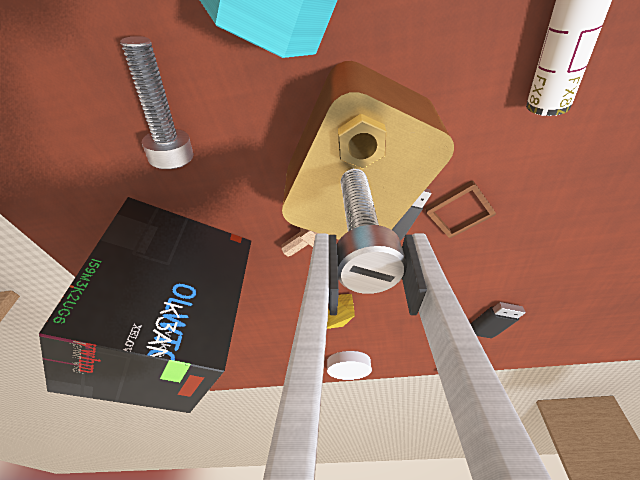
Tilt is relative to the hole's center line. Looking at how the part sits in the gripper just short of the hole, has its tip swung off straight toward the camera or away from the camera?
Its tip has swung 2° away from the camera.

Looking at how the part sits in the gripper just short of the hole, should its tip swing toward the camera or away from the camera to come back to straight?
Its tip should swing 2° toward the camera.

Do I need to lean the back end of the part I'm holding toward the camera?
No.

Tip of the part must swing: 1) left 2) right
2

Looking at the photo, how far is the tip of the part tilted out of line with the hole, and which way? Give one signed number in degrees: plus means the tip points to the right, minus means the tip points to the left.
-3°

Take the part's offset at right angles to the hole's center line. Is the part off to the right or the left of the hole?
It's off to the left.

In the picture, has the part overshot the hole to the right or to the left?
It has overshot to the left.

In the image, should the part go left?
No

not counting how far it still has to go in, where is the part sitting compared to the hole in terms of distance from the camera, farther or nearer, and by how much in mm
farther, 14.6 mm
